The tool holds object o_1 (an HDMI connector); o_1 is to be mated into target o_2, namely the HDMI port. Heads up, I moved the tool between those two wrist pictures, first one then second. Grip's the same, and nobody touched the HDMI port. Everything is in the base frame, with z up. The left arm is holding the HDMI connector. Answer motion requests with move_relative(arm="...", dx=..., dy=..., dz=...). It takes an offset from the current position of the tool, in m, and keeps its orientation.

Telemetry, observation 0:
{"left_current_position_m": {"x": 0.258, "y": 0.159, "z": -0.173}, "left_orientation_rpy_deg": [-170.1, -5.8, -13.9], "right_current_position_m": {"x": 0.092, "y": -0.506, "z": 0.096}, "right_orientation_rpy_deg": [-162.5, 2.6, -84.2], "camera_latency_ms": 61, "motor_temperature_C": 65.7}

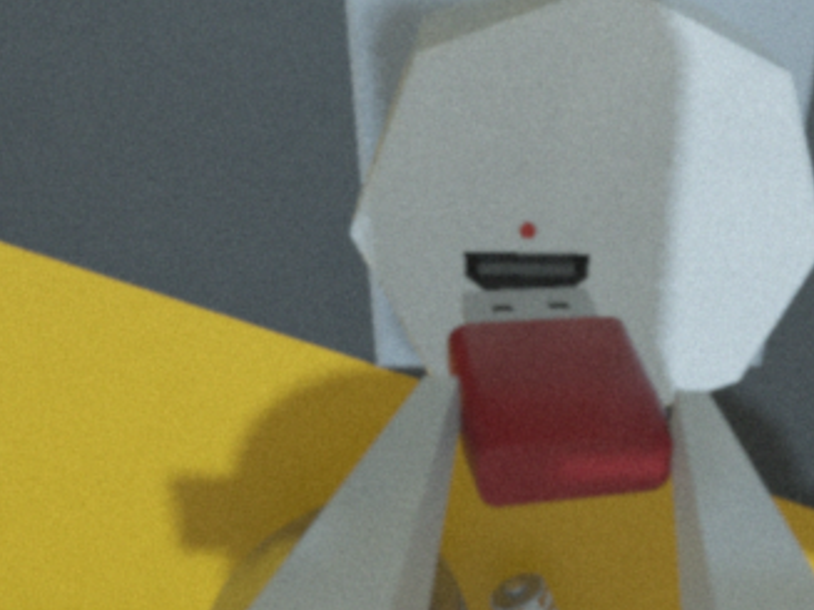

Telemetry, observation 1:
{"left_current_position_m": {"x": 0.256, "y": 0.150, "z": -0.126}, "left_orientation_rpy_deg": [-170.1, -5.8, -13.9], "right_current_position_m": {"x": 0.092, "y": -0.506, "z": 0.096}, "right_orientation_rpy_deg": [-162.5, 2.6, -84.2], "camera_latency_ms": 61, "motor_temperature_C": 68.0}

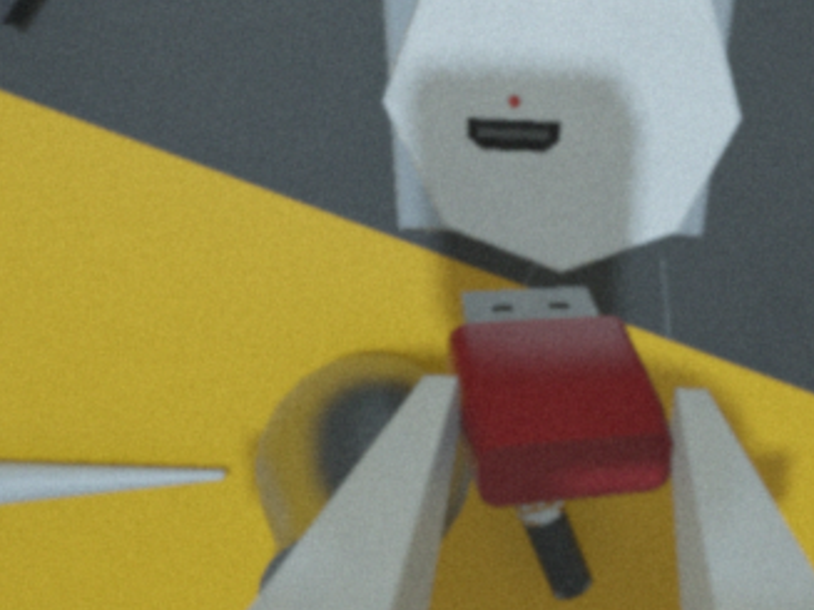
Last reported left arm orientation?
[-170.1, -5.8, -13.9]
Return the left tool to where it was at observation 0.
move_relative(arm="left", dx=0.002, dy=0.009, dz=-0.047)
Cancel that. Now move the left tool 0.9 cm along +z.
move_relative(arm="left", dx=0.000, dy=0.000, dz=0.009)
